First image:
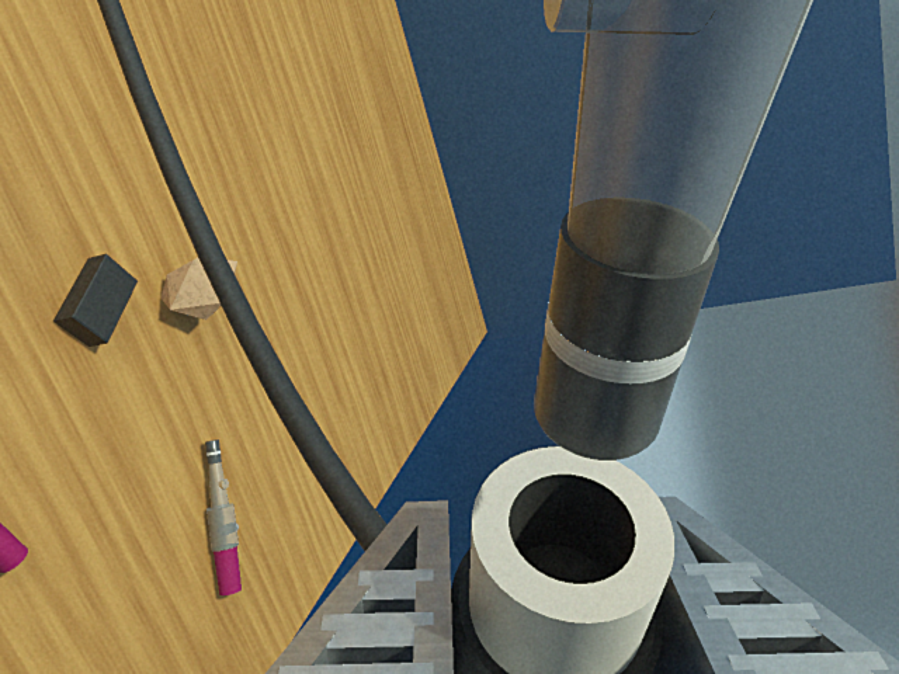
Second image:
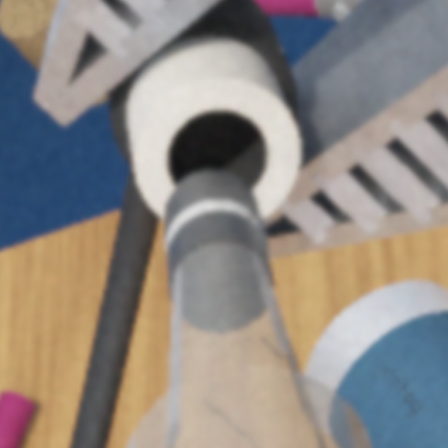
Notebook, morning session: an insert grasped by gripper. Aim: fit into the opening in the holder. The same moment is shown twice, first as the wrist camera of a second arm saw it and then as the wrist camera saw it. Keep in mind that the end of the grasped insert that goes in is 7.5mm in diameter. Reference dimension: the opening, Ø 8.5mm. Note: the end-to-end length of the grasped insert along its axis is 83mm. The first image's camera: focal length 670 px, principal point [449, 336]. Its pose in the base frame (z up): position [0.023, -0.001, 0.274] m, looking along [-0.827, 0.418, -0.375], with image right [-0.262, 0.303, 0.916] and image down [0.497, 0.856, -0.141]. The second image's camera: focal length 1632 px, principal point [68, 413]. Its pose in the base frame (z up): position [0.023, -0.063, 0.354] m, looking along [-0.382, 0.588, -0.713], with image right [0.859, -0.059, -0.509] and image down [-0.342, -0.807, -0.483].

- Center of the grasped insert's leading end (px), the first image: [595, 414]
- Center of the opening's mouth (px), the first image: [571, 525]
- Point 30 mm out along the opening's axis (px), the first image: [665, 77]
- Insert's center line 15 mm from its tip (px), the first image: [650, 185]
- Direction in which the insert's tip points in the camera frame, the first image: [-0.03, 0.77, 0.64]
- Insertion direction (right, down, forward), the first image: [0.00, 0.75, 0.66]
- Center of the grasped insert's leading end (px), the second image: [211, 213]
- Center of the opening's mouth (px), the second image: [217, 158]
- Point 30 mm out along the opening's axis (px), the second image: [264, 332]
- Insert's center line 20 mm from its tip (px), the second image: [228, 338]
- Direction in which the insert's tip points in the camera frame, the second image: [0.02, -0.51, 0.86]
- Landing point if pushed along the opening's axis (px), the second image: [199, 166]
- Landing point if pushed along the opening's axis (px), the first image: [575, 506]

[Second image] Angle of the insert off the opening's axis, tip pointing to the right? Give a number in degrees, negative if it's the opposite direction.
2

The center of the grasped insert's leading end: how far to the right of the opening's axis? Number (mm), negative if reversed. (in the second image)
-1.5

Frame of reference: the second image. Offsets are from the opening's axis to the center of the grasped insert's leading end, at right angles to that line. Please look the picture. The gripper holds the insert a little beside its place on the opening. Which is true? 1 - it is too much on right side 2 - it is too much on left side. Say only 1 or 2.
2

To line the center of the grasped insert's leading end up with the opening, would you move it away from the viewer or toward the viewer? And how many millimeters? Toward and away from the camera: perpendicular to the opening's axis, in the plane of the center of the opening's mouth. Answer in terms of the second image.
0.3 mm toward

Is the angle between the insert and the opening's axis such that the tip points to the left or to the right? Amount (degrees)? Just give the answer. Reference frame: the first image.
1 degree left

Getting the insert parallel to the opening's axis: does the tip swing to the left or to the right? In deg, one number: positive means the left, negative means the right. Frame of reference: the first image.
-1
